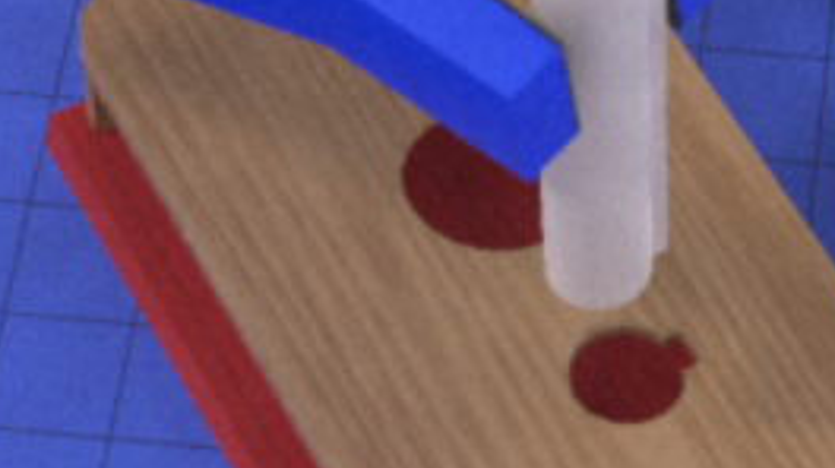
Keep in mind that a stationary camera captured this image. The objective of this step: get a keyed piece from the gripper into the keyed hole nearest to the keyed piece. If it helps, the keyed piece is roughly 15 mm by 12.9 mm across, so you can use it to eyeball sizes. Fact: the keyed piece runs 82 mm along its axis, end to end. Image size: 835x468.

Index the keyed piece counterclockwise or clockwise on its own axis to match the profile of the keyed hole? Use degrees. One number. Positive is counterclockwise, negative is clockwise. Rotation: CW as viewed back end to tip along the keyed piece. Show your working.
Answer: Across its tip, its midline runs from [543, 289] to [653, 242]
Matched to the keyed hole, that would run from [543, 290] to [652, 240]
So it's rolled about 2° clockwise
So: 2
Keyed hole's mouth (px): [627, 371]
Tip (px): [598, 265]
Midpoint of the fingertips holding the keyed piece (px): [622, 37]
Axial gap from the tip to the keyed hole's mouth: 21.6 mm
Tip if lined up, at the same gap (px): [637, 274]
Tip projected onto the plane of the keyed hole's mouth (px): [589, 363]
